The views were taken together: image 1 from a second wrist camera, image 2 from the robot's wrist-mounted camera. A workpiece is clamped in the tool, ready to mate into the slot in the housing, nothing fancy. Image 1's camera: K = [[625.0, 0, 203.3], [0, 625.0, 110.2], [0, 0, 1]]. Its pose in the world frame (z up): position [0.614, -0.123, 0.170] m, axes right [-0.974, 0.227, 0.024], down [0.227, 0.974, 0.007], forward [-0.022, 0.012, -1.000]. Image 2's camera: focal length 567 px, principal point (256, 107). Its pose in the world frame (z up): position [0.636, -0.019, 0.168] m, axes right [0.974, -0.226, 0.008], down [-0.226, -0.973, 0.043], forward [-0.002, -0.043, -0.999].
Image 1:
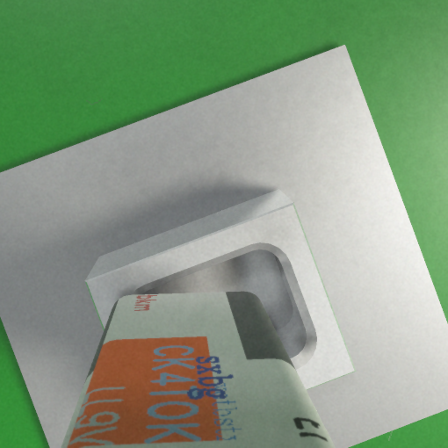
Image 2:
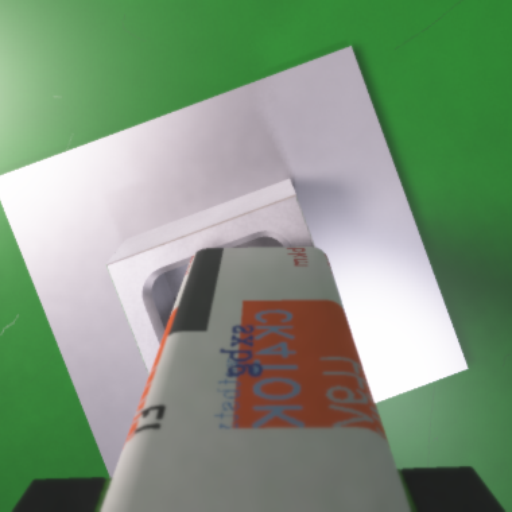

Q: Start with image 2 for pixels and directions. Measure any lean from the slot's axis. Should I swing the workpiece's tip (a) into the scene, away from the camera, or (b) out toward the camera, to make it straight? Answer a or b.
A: a
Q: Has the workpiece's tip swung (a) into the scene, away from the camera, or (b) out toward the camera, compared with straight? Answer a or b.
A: b
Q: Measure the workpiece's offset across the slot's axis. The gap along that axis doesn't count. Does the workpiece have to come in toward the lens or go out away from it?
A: out
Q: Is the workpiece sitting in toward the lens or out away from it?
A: in
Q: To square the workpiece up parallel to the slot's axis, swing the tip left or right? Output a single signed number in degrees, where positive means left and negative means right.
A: 1
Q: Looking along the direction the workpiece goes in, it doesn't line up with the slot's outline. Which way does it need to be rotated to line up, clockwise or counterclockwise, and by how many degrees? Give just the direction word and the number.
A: counterclockwise 19
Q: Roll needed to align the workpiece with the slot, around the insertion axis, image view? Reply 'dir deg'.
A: ccw 19
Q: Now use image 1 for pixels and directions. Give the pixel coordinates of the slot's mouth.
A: (221, 326)
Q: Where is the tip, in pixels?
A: (188, 348)
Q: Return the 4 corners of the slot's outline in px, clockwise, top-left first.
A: (127, 300), (274, 244), (314, 353), (167, 409)
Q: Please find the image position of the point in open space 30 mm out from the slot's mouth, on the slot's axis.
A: (230, 385)
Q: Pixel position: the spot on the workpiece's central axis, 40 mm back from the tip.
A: (193, 432)
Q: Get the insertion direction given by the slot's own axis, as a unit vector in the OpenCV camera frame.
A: [-0.02, -0.01, 1.00]
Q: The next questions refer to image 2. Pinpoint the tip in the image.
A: (259, 295)
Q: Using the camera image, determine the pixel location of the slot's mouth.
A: (229, 306)
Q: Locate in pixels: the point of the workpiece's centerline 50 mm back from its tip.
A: (258, 426)
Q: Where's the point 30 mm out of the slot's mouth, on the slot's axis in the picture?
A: (223, 365)
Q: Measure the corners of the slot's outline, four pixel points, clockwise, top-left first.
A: (143, 282), (278, 232), (314, 330), (181, 379)
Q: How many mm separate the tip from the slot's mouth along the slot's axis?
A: 2.5 mm
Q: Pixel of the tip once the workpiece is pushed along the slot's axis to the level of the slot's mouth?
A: (259, 291)
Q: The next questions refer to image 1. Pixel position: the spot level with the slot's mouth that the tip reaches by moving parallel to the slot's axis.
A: (188, 343)
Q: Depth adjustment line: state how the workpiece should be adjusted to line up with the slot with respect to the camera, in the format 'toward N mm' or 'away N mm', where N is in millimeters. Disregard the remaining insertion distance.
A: toward 3.2 mm
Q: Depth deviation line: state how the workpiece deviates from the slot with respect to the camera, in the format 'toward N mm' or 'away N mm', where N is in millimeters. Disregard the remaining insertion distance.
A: away 3.2 mm
